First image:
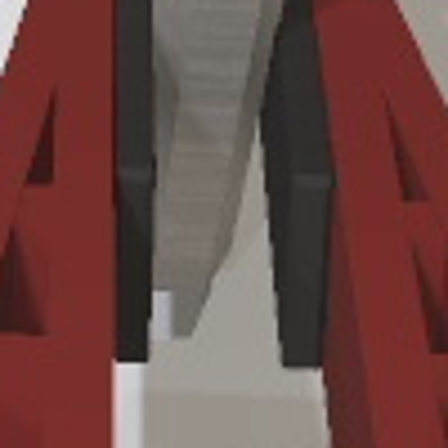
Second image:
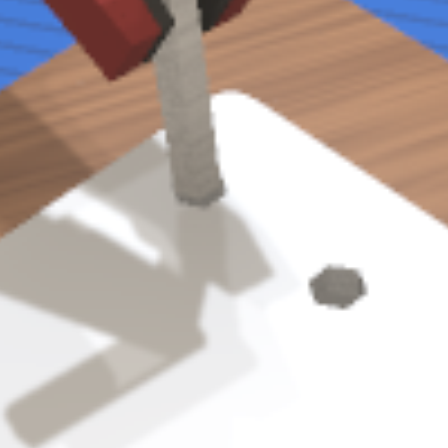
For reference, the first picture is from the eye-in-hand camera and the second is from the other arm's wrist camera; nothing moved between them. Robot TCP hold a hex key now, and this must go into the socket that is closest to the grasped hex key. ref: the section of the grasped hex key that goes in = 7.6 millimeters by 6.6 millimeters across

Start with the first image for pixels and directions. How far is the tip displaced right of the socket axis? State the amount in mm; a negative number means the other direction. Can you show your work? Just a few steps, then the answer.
Tip at (177, 249), socket at (155, 291)
Gap along the axis ≈ 3.6 mm
Pushed straight in, it lands at (175, 266)
Its miss has a component of 17.8 px right
Scale that way ≈ 13.77 px/mm
Offset = 17.8 / 13.77 = 1.3 mm
Final answer: 1.3
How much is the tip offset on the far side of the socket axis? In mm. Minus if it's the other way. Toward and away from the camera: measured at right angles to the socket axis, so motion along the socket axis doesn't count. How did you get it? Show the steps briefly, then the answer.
The first image: tip at (177, 249), socket at (155, 291)
The second image: tip at (197, 182), socket at (199, 188)
Let g be the gap along the axis, d the offset away from the first image's camera, and s the offset to the right in the first image
s ≈ 1.3 mm
In the first image it looks 3.1 mm out along the axis: 0.33 g + 0.95 d - 0.01 s = 3.1
In the second image it looks 0.8 mm out along the axis: 0.72 g - 0.63 d - 0.3 s = 0.8
Solving: g = 3.5 mm, d = 2.1 mm
Final answer: 2.1
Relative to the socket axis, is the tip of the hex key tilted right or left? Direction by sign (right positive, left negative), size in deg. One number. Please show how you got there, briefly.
Tip at (177, 249)
30 mm back along its center line: (204, 85)
If it were straight, that would be at (194, 85)
The difference has a component of 9.7 px right
At about 16.07 px/mm, that's 9.7 / 16.07 = 0.6 mm
Its upper end leans asin(0.6 / 30) = 1° that way, so its tip points left
Final answer: -1
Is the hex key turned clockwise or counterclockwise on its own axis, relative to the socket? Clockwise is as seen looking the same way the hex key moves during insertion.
Clockwise
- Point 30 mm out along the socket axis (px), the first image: (169, 135)
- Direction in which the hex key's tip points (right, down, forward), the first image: [0.06, 0.52, 0.85]
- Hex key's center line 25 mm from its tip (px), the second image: (176, 43)
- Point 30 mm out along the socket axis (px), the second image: (179, 20)
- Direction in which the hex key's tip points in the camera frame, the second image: [0.03, 0.59, 0.81]
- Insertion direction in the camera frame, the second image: [0.02, 0.60, 0.80]
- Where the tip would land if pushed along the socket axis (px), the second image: (199, 200)
